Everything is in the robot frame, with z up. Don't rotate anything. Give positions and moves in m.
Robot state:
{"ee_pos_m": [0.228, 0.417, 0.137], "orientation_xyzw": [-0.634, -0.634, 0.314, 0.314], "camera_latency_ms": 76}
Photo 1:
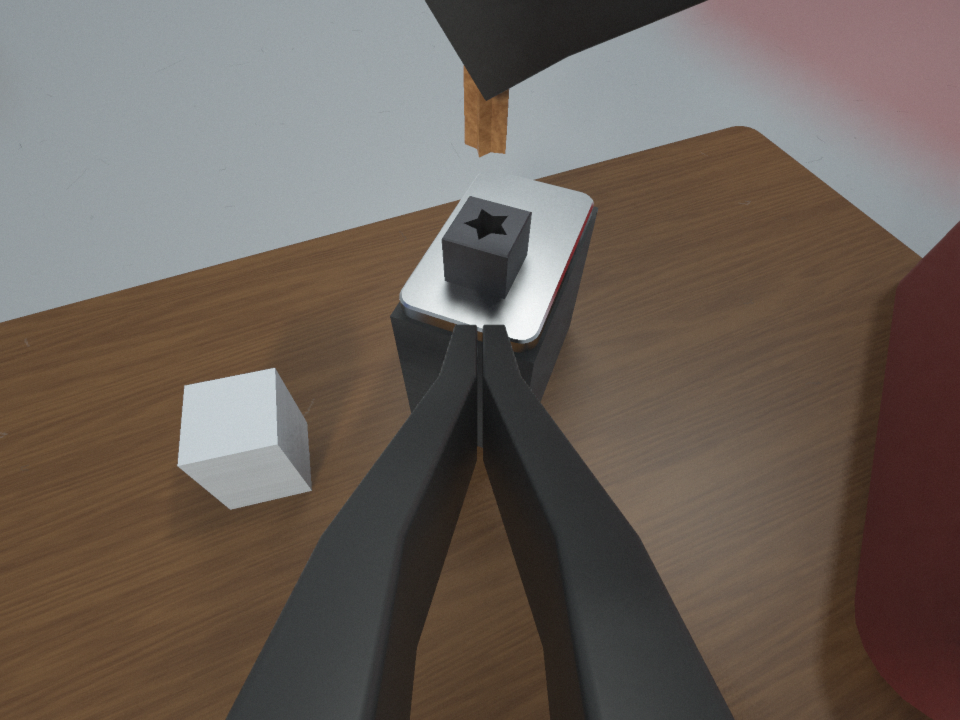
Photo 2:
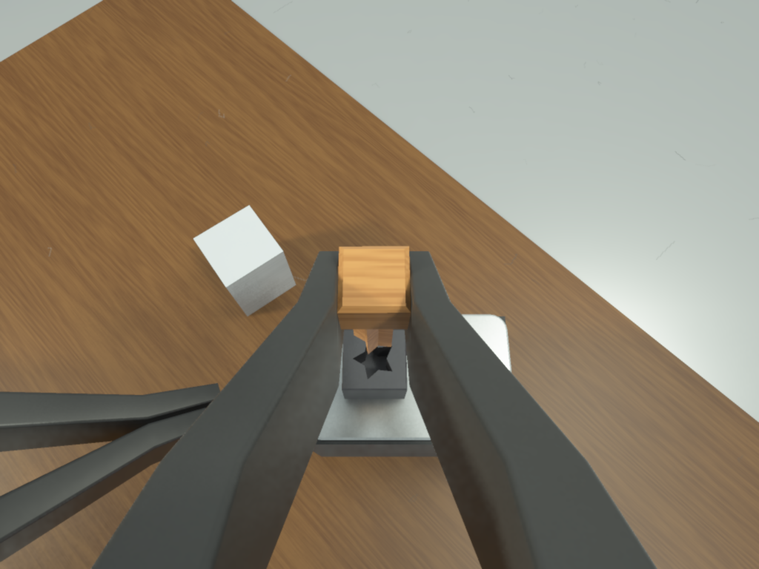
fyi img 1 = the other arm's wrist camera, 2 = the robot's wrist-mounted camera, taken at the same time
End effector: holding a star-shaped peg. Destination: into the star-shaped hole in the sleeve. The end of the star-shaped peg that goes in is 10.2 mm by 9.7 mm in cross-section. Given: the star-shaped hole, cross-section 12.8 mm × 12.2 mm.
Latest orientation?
[-0.634, -0.634, 0.314, 0.314]
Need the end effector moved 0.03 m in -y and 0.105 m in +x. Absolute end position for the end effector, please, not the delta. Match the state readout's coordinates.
[0.333, 0.387, 0.137]
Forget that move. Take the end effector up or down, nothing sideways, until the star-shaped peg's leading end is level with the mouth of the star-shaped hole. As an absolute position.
[0.228, 0.417, 0.114]
